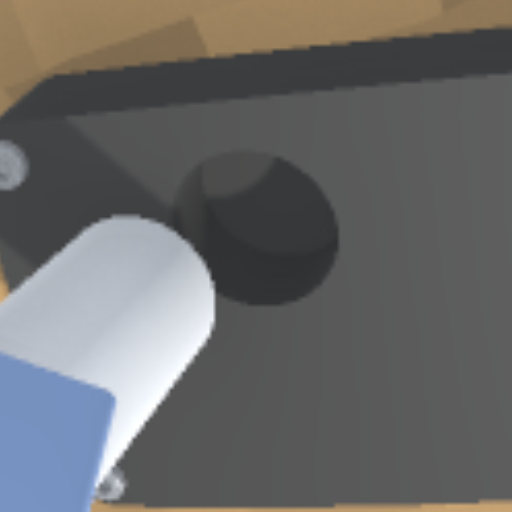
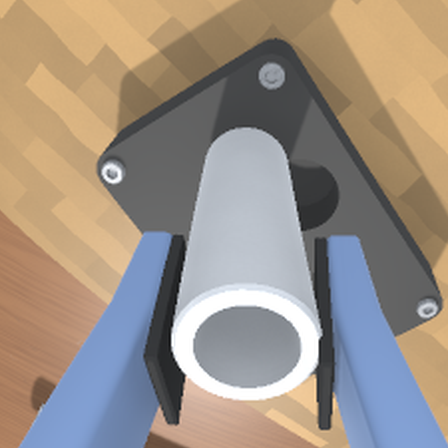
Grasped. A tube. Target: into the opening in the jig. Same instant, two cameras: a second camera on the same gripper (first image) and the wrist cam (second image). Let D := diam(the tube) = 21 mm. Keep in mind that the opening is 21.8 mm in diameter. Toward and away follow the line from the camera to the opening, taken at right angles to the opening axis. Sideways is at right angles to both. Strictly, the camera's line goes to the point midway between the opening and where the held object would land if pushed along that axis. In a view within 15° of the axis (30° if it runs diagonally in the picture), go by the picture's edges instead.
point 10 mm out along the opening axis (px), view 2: (298, 214)
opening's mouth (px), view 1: (253, 230)
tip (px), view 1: (138, 293)
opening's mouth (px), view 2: (298, 196)
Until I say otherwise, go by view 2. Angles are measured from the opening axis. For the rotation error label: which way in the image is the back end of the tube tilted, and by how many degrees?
Right, 4°
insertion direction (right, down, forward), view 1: [0.11, -0.38, 0.92]
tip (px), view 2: (246, 167)
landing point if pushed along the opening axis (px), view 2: (247, 160)
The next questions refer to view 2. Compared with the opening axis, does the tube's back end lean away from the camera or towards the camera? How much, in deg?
towards, 5 deg
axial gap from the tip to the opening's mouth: 4.4 mm
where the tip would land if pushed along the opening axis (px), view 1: (149, 277)
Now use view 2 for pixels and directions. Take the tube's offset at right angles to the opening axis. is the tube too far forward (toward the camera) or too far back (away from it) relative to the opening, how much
too far forward, 8.9 mm
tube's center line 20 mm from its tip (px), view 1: (73, 363)
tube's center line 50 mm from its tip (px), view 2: (246, 268)
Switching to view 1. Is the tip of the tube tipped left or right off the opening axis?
right
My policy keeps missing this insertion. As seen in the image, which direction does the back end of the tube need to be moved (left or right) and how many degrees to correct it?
Right, 5 degrees
